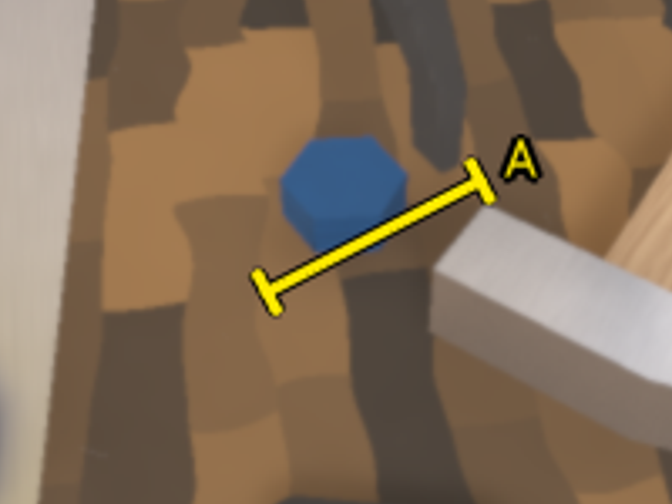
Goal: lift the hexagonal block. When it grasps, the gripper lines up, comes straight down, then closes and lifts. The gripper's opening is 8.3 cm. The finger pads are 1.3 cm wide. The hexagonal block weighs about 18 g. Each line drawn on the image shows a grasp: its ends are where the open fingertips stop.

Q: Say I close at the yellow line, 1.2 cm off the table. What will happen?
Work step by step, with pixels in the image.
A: Open fingertips: (266, 292) and (480, 180)
Way in: clear.
The fingers overlap it by 0.5 cm from their tips.
They only catch its edge, so the first finger pushes it aside.
Answer: A finger catches its edge, and pushes it aside.
